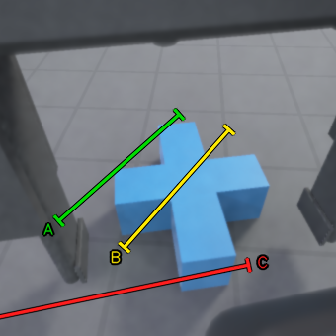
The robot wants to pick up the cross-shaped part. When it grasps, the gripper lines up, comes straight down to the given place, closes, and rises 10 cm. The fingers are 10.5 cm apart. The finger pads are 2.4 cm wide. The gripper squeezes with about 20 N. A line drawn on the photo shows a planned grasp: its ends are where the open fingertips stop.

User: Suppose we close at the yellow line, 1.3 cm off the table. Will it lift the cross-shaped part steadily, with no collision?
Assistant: Yes.
